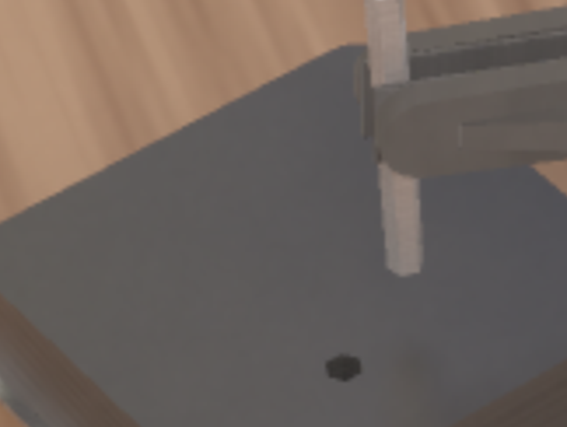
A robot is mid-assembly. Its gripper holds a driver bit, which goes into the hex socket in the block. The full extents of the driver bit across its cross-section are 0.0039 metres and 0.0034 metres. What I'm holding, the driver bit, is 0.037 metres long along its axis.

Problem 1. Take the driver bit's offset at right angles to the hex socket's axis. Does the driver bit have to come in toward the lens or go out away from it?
in
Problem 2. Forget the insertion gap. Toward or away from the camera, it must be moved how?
Toward the camera
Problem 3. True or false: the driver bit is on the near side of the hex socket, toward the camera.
False
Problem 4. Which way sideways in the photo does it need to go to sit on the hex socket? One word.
left
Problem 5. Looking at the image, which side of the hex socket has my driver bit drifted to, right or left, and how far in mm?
Right, 7 mm
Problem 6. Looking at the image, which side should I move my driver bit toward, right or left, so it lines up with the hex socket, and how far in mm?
Left, 7 mm
